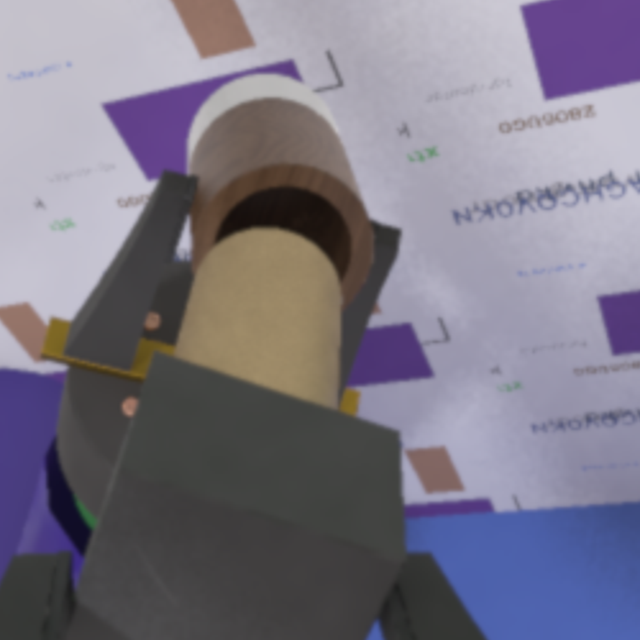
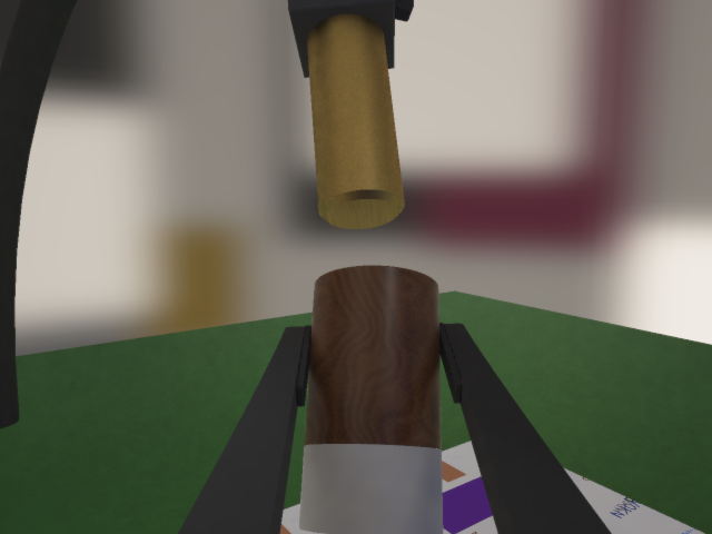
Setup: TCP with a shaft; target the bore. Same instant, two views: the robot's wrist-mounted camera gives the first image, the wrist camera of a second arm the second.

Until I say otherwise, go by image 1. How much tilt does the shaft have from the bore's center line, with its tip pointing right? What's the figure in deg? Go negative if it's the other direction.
+7
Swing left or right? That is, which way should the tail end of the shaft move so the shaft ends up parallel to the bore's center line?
Right
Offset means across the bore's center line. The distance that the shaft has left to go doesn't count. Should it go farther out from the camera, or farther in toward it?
Farther out from the camera, 2.4 mm.
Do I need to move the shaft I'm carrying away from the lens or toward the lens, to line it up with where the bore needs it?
I need to move it away from the lens.
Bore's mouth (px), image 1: (282, 252)
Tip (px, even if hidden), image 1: (266, 293)
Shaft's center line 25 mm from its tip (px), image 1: (257, 357)
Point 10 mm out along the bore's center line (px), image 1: (286, 272)
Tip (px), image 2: (362, 215)
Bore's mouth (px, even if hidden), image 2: (376, 286)
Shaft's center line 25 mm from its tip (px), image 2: (355, 143)
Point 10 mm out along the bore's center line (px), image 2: (377, 255)
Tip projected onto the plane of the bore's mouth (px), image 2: (360, 286)
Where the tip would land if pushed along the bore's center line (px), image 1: (259, 244)
